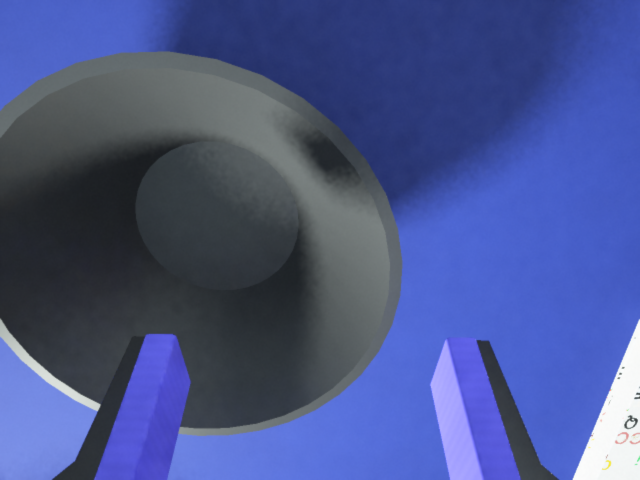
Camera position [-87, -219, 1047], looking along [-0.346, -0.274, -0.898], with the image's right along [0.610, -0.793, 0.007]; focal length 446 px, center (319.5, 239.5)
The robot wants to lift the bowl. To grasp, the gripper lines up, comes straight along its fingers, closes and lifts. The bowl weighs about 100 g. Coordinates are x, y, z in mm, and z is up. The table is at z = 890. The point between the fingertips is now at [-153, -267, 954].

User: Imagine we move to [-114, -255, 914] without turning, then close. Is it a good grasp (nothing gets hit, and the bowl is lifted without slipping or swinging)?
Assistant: No

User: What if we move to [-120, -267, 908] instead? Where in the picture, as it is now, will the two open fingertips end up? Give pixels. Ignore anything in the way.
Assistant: [270, 205] and [472, 208]

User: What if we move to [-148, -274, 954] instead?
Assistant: [214, 359] and [467, 362]

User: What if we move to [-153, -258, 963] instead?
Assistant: [141, 365] and [418, 368]
